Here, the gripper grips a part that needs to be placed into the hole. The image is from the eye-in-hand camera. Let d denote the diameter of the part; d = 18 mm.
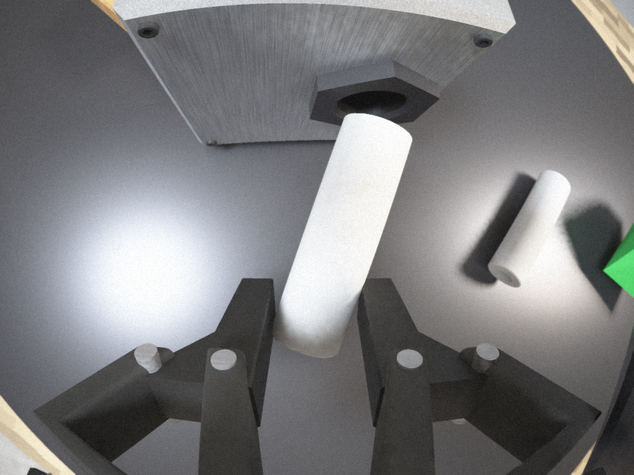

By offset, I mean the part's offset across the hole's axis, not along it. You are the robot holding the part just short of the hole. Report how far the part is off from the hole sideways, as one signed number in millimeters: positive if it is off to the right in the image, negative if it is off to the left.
+1 mm
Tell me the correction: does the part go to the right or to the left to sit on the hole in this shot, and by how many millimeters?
To the left, 1 millimeter
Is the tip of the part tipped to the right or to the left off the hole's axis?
right
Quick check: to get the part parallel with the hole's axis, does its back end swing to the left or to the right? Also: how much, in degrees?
right, 22°
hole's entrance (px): (372, 107)
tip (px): (377, 130)
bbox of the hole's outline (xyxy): [337, 93, 406, 119]
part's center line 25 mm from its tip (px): (346, 223)
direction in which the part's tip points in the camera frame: [0.33, -0.94, -0.04]
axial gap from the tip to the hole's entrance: 7 mm
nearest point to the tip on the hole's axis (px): (374, 133)
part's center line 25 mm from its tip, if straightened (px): (385, 228)
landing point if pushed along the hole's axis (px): (375, 104)
